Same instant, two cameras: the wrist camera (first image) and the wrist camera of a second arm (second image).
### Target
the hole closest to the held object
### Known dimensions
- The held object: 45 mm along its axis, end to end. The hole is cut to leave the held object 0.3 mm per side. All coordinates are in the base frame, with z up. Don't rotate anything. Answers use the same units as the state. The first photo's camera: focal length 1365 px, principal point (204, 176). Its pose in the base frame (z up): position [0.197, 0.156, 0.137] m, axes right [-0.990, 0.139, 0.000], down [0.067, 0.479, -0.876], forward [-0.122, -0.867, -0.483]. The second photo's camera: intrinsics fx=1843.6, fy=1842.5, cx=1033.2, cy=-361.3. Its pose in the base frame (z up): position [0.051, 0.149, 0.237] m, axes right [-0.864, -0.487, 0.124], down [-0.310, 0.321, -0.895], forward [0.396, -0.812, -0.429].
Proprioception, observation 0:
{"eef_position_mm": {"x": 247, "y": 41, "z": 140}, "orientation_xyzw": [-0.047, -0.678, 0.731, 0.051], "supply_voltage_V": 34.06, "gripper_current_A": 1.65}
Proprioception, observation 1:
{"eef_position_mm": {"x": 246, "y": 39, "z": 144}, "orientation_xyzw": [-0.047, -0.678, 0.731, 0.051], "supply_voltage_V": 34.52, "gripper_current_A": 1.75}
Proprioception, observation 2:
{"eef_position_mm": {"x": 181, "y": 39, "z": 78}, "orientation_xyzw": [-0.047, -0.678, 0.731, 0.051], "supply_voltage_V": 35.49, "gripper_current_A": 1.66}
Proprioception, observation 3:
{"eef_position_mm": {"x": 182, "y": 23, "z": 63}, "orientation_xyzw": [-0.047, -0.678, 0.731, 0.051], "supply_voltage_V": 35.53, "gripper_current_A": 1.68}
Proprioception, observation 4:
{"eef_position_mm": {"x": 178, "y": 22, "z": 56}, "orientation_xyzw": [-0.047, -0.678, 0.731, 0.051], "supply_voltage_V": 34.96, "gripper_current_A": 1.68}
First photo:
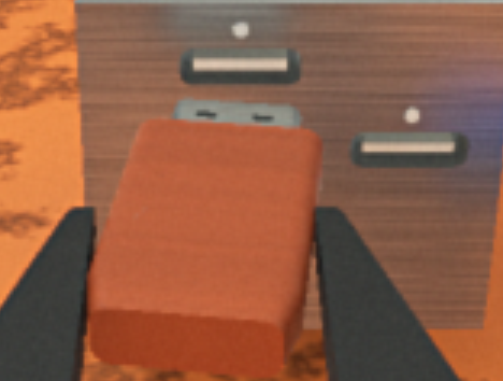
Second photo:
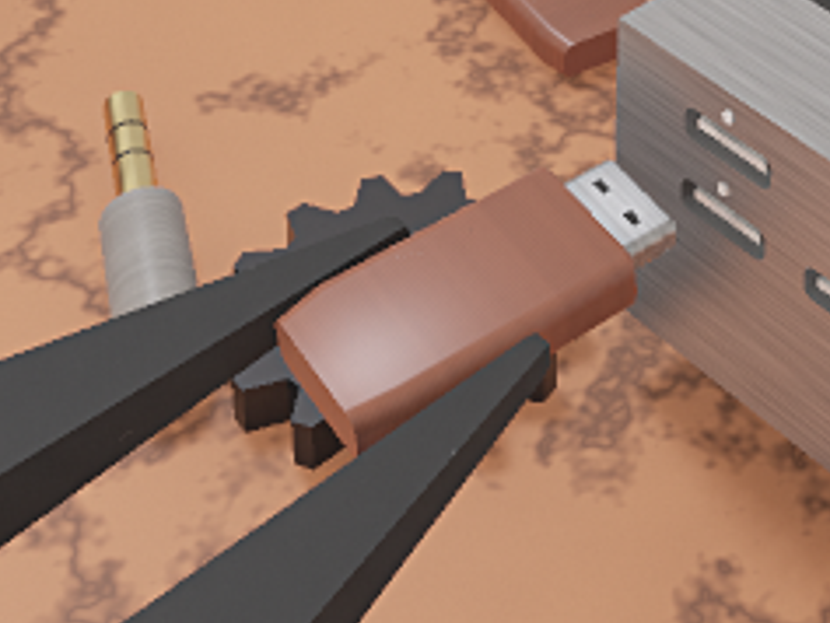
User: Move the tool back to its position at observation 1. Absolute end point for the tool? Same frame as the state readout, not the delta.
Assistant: {"x": 246, "y": 39, "z": 144}
